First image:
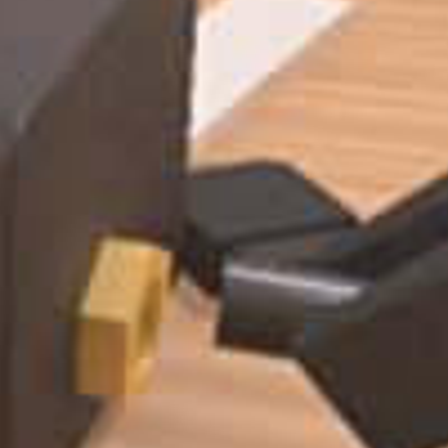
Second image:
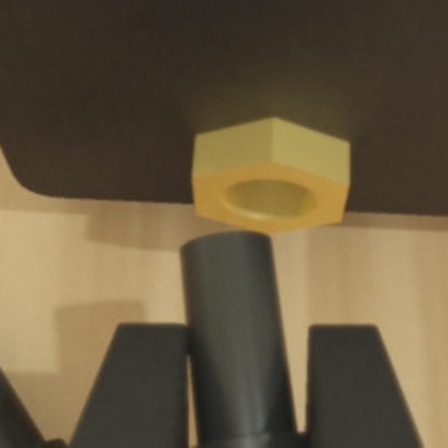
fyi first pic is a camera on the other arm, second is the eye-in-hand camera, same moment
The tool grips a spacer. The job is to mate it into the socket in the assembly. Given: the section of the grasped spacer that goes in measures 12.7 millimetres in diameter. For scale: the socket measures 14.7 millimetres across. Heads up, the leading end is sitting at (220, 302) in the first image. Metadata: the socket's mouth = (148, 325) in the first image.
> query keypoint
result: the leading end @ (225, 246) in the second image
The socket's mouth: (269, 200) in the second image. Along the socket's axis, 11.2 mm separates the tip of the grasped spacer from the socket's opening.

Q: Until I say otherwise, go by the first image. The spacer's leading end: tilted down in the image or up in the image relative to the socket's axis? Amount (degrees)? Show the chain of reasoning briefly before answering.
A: Leading end at (220, 302)
10 mm back along its center line: (294, 315)
If it were straight, that would be at (293, 316)
The difference has a component of 0.7 px up in the image
At about 7.3 px/mm, that's 0.7 / 7.3 = 0.1 mm
Its back end leans asin(0.1 / 10) = 1° that way, so its leading end points down in the image
Answer: Down, 1°
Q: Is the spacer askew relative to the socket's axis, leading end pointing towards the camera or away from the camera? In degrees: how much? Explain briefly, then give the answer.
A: If it were straight, the spacer would be seen about 80° from end-on
It's seen about 91° from end-on
Its back end leans 91 - 80 = 11° away from the camera, so its leading end points towards the camera
Answer: Towards, 11°
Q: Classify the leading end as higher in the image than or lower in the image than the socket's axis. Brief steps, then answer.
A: Leading end at (220, 302), socket at (148, 325)
Gap along the axis ≈ 11.2 mm
Pushed straight in, it lands at (140, 288)
Its miss has a component of 34.6 px up in the image
Scale that way ≈ 6.95 px/mm
Offset = 34.6 / 6.95 = 5.0 mm
Answer: Higher
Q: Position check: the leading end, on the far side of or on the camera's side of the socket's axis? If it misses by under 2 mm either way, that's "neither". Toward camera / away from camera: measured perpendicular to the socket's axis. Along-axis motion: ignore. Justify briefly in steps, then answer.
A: The first image: leading end at (220, 302), socket at (148, 325)
The second image: leading end at (225, 246), socket at (269, 200)
Let g be the gap along the axis, d the offset away from the first image's camera, and s the offset downward in the first image
s ≈ -5.0 mm
In the first image it looks 9.0 mm out along the axis: 0.98 g + 0.21 d = 9.0
In the second image it looks -5.7 mm across the axis (right is positive): 0.87 d - 0.5 s = -5.7
Solving: g = 11.2 mm, d = -9.4 mm
Answer: Camera's side
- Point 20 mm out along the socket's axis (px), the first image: (288, 351)
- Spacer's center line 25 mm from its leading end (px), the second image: (247, 438)
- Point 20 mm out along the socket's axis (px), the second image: (263, 331)
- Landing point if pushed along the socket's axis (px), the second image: (230, 172)
